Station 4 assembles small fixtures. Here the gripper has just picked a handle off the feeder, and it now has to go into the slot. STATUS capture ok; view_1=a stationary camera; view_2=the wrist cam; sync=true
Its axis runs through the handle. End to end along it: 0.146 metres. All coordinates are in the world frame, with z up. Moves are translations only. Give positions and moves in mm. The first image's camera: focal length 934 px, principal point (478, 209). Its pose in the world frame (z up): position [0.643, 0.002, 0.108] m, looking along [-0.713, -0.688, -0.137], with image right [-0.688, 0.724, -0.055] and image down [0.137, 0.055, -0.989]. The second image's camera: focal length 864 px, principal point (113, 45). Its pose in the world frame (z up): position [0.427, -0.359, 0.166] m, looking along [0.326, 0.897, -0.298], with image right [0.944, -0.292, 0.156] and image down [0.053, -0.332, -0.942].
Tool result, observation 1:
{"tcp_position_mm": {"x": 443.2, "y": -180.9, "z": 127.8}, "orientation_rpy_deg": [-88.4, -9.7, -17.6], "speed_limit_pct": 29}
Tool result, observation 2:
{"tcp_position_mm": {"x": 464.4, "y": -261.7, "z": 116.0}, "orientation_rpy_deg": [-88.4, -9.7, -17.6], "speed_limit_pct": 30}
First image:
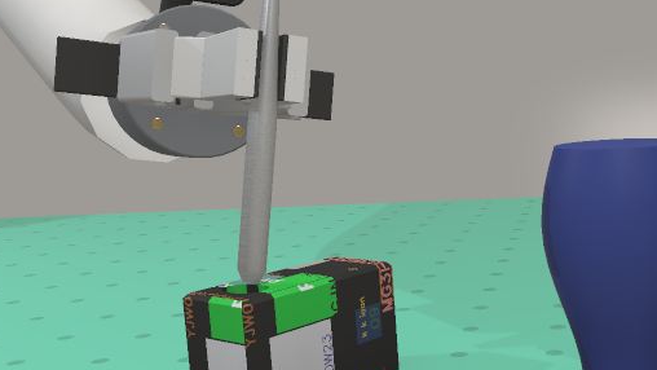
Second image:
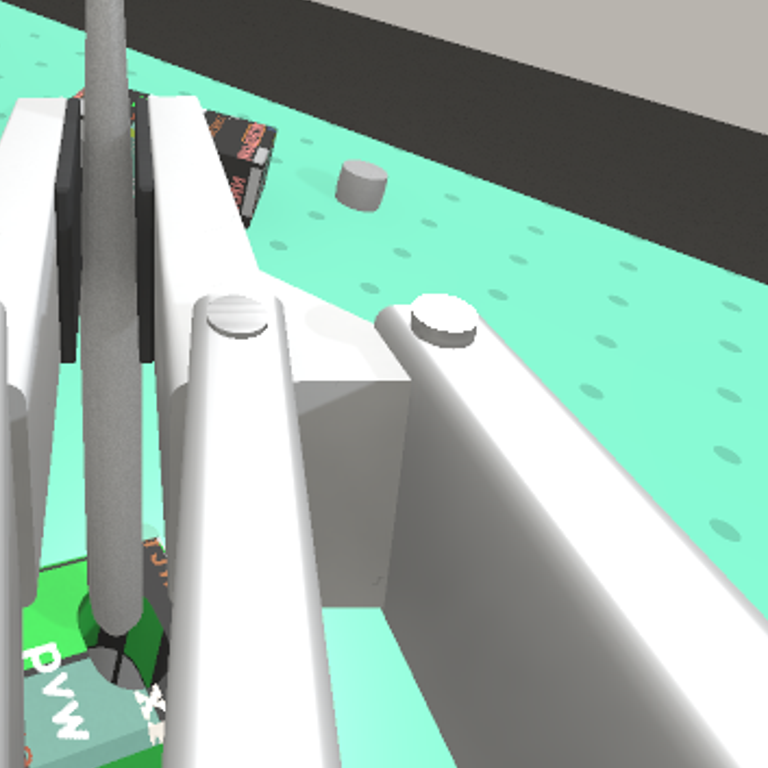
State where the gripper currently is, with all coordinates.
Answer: {"x": 464.4, "y": -261.7, "z": 116.0}
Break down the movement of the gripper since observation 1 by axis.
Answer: {"x": 21.2, "y": -80.8, "z": -11.8}
